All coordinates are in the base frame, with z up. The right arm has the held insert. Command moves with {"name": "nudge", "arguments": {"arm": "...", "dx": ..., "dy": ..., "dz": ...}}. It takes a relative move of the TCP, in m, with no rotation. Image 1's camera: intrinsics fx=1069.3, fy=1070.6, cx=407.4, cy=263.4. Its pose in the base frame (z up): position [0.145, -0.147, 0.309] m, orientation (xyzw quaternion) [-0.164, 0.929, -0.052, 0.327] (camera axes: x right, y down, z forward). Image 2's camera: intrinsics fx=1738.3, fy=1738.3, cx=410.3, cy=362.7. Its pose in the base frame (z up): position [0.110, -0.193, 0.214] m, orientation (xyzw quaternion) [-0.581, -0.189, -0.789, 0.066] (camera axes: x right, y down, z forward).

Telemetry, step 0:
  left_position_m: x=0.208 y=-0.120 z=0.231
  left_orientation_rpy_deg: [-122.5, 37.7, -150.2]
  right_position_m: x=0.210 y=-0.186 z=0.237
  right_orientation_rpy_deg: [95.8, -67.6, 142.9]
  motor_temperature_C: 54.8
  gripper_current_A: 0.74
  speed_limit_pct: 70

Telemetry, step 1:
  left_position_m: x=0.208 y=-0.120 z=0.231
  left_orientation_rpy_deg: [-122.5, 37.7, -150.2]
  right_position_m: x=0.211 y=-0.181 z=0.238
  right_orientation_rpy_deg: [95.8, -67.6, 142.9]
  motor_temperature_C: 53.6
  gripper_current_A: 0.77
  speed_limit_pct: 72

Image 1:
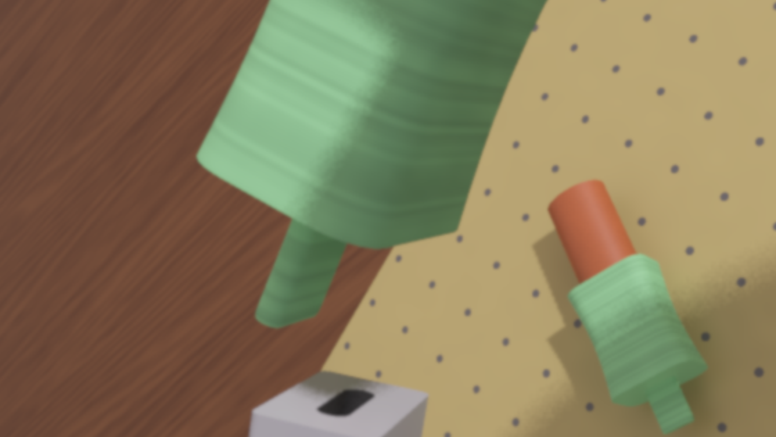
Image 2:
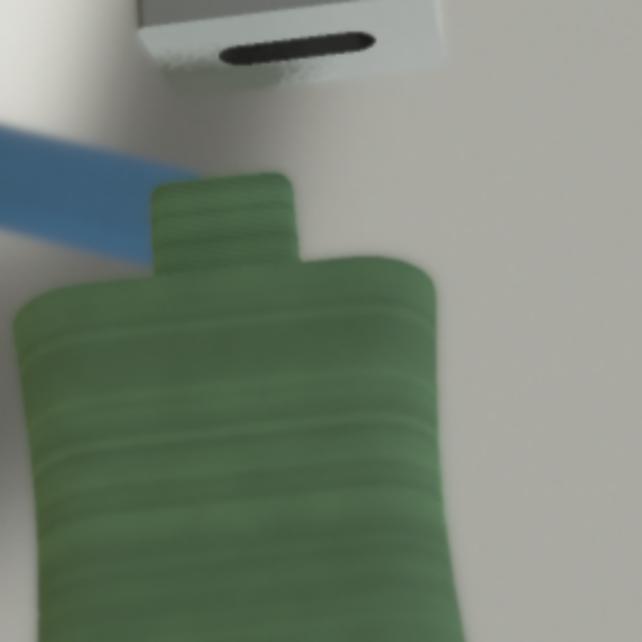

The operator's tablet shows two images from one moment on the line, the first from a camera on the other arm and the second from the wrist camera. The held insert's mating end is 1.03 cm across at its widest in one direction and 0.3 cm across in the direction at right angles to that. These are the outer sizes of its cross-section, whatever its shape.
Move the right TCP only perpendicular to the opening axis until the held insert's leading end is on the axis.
{"name": "nudge", "arguments": {"arm": "right", "dx": -0.012, "dy": 0.000, "dz": 0.003}}
